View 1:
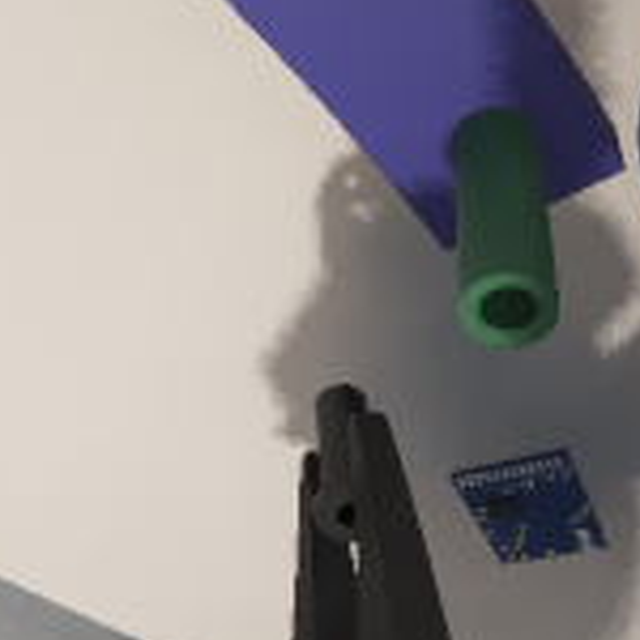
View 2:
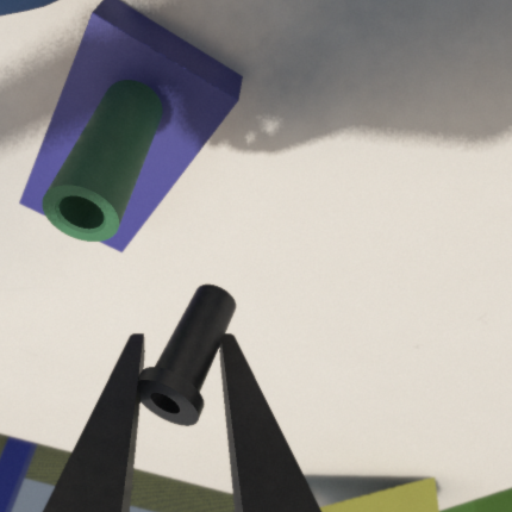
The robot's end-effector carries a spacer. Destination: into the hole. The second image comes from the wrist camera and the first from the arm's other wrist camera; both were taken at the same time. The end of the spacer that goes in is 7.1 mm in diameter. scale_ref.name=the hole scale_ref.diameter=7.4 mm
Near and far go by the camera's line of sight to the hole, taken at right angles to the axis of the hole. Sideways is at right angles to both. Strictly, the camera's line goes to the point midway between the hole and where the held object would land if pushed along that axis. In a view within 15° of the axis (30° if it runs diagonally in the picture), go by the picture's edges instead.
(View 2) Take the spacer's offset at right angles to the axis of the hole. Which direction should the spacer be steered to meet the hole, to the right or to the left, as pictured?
It should be steered to the left.
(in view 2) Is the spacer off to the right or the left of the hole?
It's off to the right.
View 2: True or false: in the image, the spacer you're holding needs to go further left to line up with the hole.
True
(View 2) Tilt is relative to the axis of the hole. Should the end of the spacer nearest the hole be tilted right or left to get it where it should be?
left
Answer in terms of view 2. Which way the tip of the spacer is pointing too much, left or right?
It points too much to the right.
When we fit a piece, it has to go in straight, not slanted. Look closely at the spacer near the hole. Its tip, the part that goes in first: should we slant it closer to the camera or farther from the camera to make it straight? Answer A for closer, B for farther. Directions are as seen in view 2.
A
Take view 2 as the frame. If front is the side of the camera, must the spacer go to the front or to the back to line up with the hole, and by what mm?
To the front, 5.9 mm.
